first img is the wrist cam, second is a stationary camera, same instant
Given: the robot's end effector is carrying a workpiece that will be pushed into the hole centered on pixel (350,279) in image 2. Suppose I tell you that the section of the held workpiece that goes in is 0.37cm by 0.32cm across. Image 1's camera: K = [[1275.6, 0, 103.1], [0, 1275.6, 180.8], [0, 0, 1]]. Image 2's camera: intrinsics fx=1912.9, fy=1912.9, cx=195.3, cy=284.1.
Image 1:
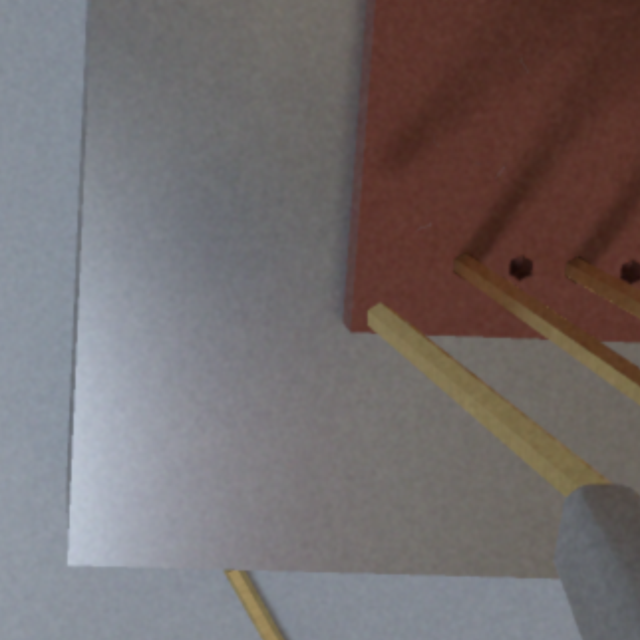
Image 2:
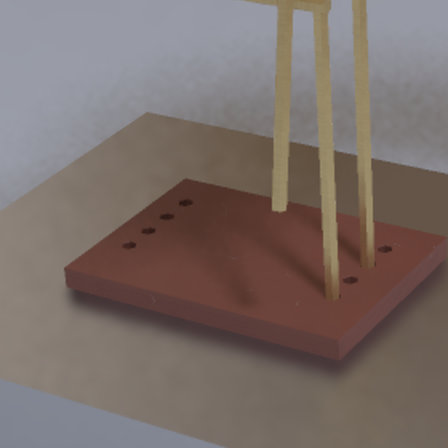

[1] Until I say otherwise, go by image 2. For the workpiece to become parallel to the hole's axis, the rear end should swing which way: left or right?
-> left
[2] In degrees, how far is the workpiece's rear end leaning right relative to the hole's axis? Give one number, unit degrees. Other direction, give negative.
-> +5
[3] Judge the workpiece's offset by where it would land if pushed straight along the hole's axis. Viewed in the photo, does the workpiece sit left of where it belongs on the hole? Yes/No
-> Yes
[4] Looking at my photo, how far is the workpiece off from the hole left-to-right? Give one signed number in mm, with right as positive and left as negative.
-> -16 mm
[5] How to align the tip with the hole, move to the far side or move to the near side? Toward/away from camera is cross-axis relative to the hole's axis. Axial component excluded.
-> far side
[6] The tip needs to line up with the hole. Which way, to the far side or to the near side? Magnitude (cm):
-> 2.6 cm to the far side
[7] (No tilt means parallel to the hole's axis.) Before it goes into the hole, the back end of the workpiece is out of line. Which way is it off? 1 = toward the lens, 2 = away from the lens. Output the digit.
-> 2
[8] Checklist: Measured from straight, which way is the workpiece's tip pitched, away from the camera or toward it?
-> The tip is pitched 4° toward the camera.
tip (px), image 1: x=379, y=316
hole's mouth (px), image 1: x=521, y=267
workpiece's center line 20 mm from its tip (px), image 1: x=440, y=367
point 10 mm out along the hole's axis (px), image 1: x=546, y=282
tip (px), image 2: x=279, y=209
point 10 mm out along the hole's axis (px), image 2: x=349, y=243
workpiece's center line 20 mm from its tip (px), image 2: x=281, y=124
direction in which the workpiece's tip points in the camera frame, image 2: [-0.01, 0.90, 0.43]
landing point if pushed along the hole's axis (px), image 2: x=286, y=338
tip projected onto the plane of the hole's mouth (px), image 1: x=325, y=261
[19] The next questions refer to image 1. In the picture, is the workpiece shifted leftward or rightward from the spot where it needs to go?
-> It's shifted leftward.
